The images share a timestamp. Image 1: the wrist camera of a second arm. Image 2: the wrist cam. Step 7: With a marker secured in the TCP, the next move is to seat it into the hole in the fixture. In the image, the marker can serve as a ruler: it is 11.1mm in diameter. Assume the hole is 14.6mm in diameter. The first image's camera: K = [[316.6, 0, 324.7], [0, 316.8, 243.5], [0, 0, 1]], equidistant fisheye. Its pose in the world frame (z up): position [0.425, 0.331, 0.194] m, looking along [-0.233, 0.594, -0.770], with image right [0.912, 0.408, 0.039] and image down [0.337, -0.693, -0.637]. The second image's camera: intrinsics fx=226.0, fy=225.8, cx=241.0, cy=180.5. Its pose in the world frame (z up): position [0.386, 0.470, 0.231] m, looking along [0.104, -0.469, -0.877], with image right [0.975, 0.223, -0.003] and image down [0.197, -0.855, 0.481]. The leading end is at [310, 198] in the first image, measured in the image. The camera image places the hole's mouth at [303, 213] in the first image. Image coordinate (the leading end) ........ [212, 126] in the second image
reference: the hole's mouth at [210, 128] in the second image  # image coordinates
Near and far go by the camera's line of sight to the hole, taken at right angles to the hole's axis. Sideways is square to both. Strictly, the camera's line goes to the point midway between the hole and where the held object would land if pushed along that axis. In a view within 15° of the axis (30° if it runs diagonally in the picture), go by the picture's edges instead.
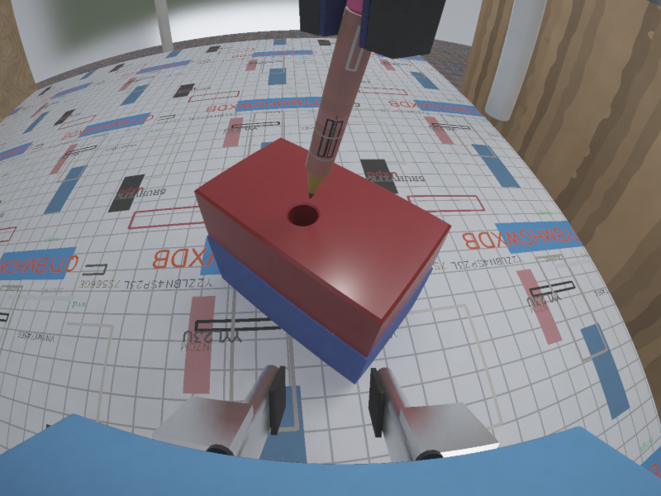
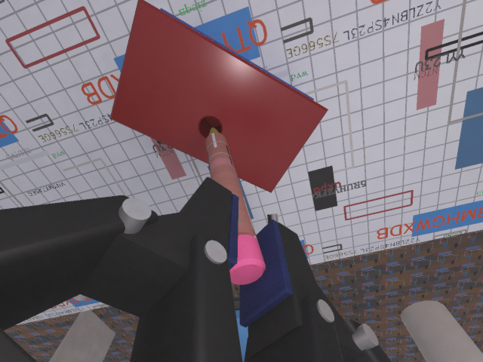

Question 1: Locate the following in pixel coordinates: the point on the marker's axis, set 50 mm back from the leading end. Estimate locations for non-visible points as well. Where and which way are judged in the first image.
[334, 112]
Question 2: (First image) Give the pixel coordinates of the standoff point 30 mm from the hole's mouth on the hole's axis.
[302, 163]
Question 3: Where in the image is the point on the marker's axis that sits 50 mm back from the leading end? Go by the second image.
[222, 172]
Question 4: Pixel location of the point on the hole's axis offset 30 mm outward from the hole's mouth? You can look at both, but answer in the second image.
[202, 144]
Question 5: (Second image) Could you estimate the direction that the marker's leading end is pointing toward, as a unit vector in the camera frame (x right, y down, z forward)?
[-0.19, -0.58, 0.79]
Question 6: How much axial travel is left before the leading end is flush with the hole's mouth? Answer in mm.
8.0 mm
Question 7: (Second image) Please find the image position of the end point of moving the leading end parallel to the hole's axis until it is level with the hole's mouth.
[213, 123]
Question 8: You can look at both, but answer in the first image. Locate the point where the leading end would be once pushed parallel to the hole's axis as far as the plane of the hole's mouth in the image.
[310, 210]
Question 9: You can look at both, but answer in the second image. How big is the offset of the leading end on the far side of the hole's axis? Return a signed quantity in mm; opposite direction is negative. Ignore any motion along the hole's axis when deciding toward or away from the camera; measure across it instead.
-4.1
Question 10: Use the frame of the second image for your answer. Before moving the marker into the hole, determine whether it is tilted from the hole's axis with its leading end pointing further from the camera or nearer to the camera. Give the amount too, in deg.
nearer, 2°
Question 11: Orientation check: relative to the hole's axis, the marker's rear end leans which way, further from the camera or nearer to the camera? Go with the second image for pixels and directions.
further
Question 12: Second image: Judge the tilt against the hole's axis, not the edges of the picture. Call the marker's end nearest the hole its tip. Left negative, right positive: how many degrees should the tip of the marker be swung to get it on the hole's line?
13°
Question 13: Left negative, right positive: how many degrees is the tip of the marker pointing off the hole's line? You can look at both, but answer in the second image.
-13°
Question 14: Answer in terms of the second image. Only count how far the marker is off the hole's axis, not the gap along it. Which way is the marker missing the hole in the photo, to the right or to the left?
It's missing it to the right.
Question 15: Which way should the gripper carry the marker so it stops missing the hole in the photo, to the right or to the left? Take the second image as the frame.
It should carry it to the left.
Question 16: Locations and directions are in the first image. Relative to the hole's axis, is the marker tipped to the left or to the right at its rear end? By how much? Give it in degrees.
right, 9°
